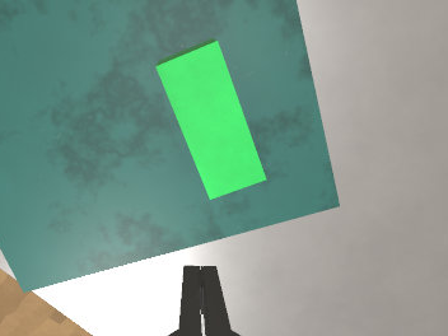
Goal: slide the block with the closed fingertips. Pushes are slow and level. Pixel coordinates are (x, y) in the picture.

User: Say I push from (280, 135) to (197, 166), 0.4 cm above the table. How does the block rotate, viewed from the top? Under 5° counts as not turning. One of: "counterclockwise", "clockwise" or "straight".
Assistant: clockwise

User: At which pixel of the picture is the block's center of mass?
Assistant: (211, 118)

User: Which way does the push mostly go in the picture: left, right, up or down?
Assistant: left
